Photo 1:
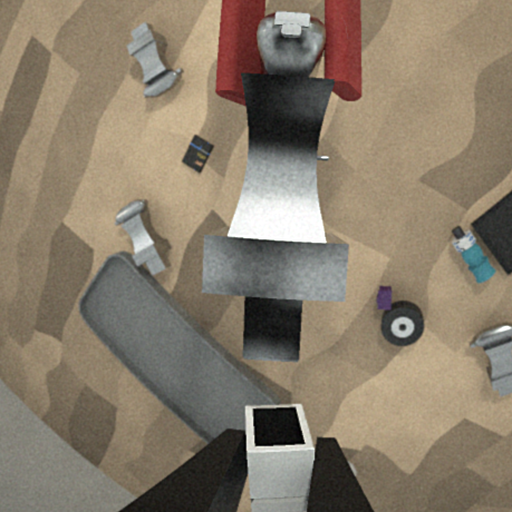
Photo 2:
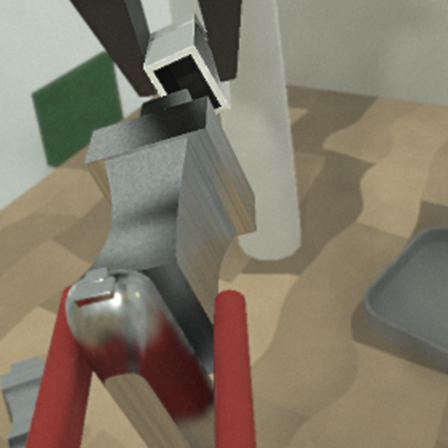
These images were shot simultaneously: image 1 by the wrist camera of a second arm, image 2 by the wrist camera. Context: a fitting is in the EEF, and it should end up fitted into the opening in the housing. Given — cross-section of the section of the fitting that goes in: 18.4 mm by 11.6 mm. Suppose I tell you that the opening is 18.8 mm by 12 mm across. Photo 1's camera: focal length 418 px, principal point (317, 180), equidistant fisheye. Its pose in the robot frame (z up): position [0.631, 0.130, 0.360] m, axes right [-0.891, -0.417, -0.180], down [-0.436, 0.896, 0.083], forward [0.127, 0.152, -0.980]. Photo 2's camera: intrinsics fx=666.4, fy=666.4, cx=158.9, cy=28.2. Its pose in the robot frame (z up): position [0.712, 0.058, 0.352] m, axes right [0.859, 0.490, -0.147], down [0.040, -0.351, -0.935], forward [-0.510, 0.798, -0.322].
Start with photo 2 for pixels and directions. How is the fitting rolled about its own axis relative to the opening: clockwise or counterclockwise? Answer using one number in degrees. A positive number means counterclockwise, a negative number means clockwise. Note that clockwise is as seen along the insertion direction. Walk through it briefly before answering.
Across its tip, its midline runs from (159, 129) to (200, 117)
Matched to the opening, that would run from (160, 131) to (199, 115)
So it's rolled about 5° clockwise
Answer: -5
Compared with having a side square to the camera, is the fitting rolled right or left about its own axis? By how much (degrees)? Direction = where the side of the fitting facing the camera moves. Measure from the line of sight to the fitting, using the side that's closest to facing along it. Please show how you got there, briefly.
Across its tip, its midline runs from (159, 129) to (200, 117)
Square to the camera, that would run from (157, 120) to (202, 125)
So it's rolled about 28° left
Answer: 28 degrees left
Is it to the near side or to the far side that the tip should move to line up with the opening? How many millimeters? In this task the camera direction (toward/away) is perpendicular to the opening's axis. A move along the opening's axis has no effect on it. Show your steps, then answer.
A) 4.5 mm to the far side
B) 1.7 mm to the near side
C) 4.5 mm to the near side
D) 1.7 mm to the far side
Photo 2: tip at (179, 123), opening at (187, 89)
Photo 1: tip at (272, 346), opening at (276, 425)
Let g be the gap along the axis, d the offset away from photo 2's camera, and s the offset to the right in photo 2
s ≈ -1.5 mm
In photo 2 it looks 8.4 mm out along the axis: 0.5 g + 0.86 d + 0.01 s = 8.4
In photo 1 it looks 18.1 mm out along the axis: 0.84 g + 0.49 d + 0.25 s = 18.1
Solving: g = 24.6 mm, d = -4.5 mm
Answer: A
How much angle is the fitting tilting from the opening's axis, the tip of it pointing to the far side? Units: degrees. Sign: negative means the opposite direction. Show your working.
Tip at (179, 123)
50 mm back along its center line: (161, 292)
If it were straight, that would be at (170, 280)
The difference has a component of 13.5 px to the far side
At about 4.21 px/mm, that's 13.5 / 4.21 = 3.2 mm
Its tail end leans asin(3.2 / 50) = 4° that way, so its tip points to the near side
Answer: -4
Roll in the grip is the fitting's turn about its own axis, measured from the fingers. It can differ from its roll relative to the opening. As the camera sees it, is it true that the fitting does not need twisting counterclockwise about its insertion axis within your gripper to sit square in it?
Yes
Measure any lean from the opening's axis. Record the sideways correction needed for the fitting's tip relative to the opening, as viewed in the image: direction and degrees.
Left, 2°
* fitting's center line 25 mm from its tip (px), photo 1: (277, 238)
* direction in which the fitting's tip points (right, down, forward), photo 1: [-0.06, 1.00, -0.06]
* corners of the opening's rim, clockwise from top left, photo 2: (152, 71), (190, 53), (221, 106), (184, 122)
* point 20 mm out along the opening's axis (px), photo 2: (185, 129)
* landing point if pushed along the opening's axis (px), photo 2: (182, 73)
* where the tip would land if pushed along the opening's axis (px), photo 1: (274, 435)
